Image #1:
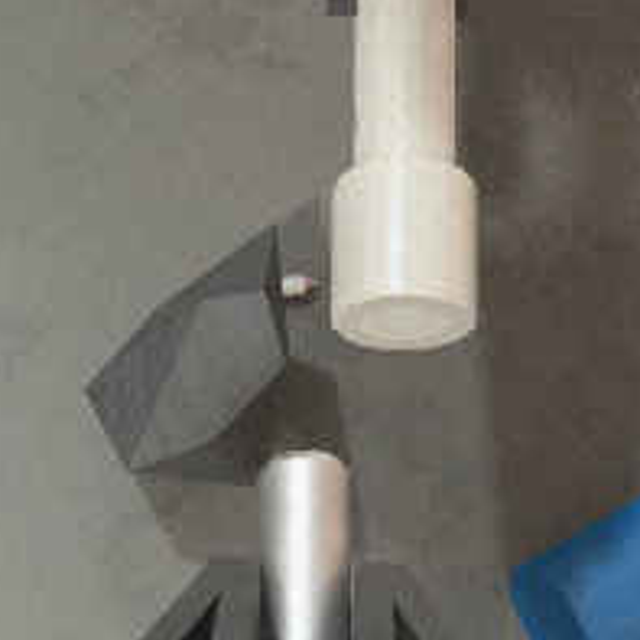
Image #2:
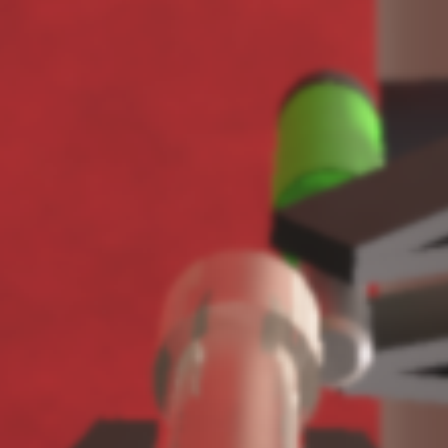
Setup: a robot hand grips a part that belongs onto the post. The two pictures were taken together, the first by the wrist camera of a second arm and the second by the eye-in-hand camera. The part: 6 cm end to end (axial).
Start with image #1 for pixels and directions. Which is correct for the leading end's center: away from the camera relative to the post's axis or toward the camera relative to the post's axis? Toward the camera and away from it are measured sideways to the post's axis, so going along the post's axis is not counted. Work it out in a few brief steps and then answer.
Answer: Image #1: leading end at (403, 324), post at (306, 460)
Image #2: leading end at (240, 323), post at (332, 356)
Let g be the gap along the axis, d the offset away from image #1's camera, and s the offset to the right in image #1
s ≈ 10.5 mm
In image #1 it looks 15.6 mm out along the axis: 0.95 g - 0.31 d + 0.01 s = 15.6
In image #2 it looks -9.7 mm across the axis (right is positive): -0.99 d + 0.15 s = -9.7
Solving: g = 20.0 mm, d = 11.4 mm
Answer: away
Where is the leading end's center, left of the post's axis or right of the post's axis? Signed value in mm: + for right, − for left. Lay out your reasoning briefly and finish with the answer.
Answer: Leading end at (403, 324), post at (306, 460)
Gap along the axis ≈ 19.9 mm
Pushed straight on, it lands at (404, 492)
Its miss has a component of 97.7 px right
Scale that way ≈ 9.32 px/mm
Offset = 97.7 / 9.32 = 10.5 mm
Answer: 10.5
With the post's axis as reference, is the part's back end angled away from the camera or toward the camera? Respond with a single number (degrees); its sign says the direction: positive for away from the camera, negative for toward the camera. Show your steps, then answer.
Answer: Leading end at (403, 324)
30 mm back along its center line: (405, 83)
If it were straight, that would be at (403, 85)
The difference has a component of 2.3 px toward the camera
At about 4.91 px/mm, that's 2.3 / 4.91 = 0.5 mm
Its back end leans asin(0.5 / 30) = 1° that way, so its leading end points away from the camera
Answer: -1
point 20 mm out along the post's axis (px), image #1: (308, 280)
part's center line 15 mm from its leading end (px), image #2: (236, 377)
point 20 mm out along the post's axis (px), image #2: (333, 425)
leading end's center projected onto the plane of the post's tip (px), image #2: (246, 262)
